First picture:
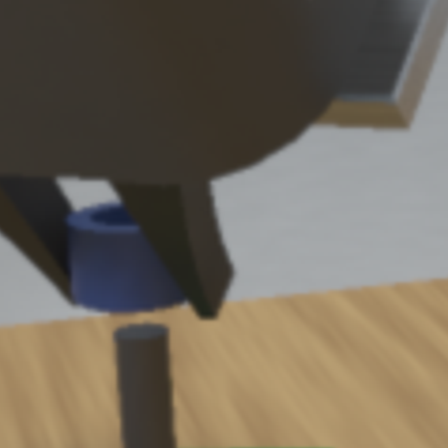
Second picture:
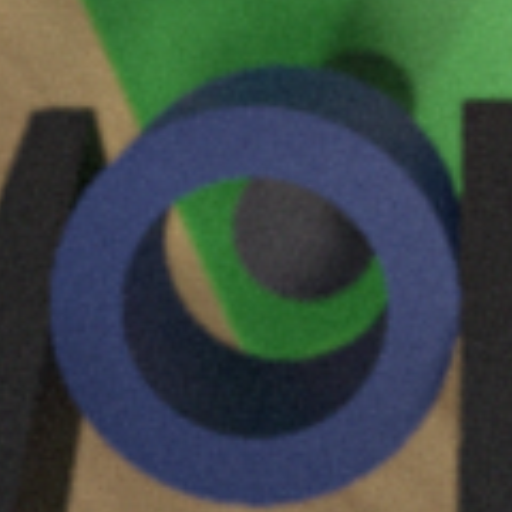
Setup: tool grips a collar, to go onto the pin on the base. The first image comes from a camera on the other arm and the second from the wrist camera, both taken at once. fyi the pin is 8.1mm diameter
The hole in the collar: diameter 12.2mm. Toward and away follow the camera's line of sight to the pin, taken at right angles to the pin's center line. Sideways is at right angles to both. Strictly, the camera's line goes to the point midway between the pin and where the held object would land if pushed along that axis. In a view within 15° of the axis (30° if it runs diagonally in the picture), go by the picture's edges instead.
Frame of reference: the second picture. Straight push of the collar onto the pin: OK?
Yes. It's lined up and straight, so guide it straight on.

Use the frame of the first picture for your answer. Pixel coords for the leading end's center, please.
(137, 295)

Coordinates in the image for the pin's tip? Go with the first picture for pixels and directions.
(140, 330)

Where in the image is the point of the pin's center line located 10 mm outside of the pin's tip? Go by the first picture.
(136, 264)

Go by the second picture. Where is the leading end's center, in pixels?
(285, 242)

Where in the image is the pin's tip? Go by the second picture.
(306, 229)

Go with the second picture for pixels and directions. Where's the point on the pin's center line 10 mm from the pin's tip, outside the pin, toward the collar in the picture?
(284, 278)

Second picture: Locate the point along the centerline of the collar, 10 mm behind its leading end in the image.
(260, 296)

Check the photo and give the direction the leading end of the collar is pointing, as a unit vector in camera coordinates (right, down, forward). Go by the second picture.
[-0.01, -0.09, 1.00]

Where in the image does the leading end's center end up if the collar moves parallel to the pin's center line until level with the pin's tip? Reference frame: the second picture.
(296, 219)

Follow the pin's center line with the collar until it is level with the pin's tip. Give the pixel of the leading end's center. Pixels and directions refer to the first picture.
(139, 329)
